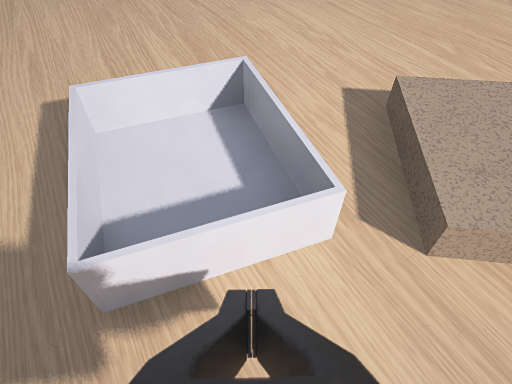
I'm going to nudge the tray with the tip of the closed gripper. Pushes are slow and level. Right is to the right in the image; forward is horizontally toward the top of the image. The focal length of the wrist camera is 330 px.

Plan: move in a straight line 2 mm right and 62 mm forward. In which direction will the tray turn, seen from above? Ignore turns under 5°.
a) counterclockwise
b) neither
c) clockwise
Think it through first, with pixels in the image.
The push goes from [251, 311] to [256, 197].
In the image, it goes mostly up.
The center of mass is at [191, 164]. Projected to the push's height, it's at [188, 148].
The push's line passes right of the center of mass.
Pushing up, right of the center of mass, turns it counterclockwise.
Answer: a
